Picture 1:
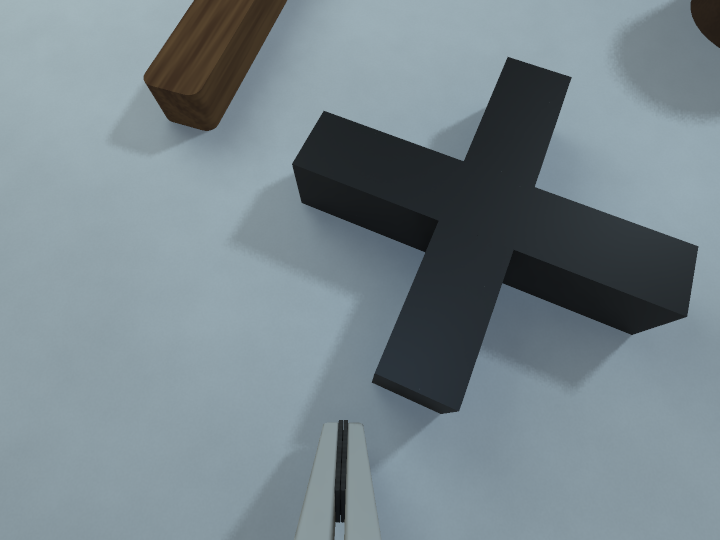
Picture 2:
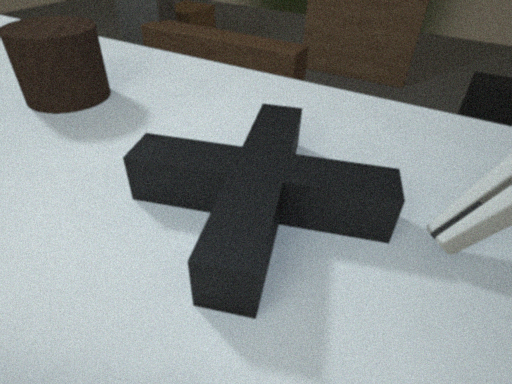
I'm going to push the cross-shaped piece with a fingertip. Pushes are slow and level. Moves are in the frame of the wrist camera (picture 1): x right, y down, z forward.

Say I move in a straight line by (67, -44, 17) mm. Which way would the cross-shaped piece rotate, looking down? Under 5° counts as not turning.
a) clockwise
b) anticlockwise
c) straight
b

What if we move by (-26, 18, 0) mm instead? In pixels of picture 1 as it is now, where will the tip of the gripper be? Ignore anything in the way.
(267, 489)

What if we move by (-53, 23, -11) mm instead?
(172, 522)
